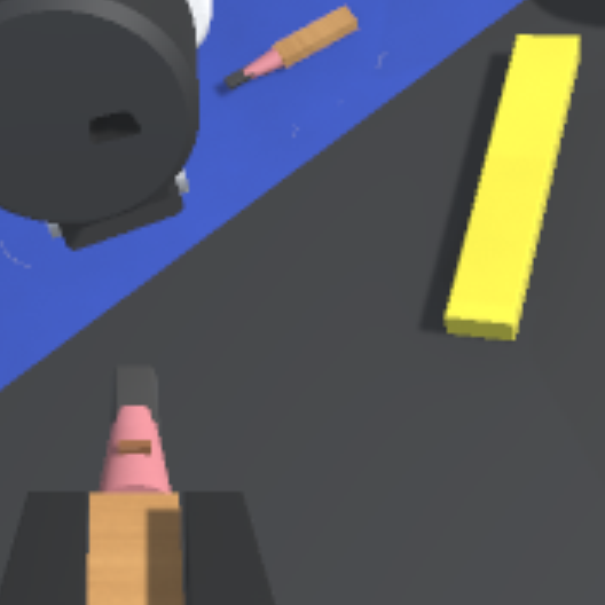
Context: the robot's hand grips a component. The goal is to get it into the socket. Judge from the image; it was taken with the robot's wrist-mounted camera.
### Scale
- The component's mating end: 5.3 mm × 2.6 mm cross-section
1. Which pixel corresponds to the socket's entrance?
(112,127)
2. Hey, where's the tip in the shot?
(133,374)
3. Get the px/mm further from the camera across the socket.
7.8
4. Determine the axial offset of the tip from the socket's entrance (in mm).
19.1 mm
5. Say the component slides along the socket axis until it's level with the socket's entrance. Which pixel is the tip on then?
(135,262)
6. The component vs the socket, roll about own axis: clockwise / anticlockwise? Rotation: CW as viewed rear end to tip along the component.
Clockwise
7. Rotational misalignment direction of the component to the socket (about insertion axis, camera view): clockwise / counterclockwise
clockwise
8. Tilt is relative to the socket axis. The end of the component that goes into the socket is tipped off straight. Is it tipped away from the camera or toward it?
away
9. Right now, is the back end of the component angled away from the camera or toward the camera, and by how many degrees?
Toward the camera, 2.8 degrees
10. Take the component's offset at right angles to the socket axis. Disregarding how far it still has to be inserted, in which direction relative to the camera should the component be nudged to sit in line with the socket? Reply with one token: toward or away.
toward
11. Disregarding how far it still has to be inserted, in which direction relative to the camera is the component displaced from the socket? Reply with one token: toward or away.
away
